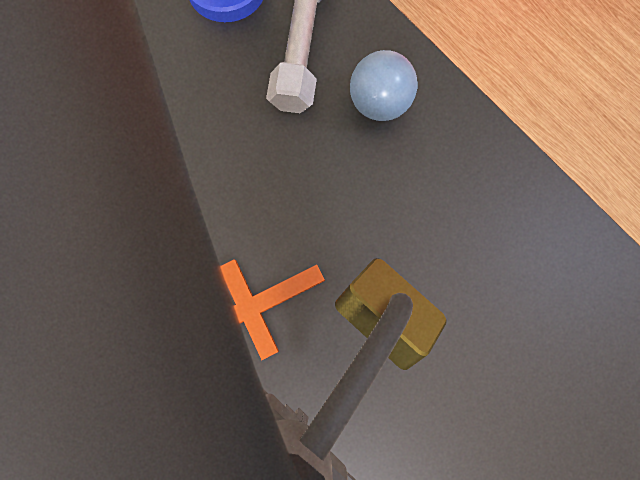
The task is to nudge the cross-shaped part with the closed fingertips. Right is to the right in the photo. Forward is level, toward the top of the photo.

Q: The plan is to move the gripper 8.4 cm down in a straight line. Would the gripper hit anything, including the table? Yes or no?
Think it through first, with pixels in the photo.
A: Path of the gripper's tip: (299, 416) to (303, 399)
Height above the table: 6.3 cm to -2.1 cm
After 6.4 cm, a finger hits the table at (300, 407).
Answer: Yes
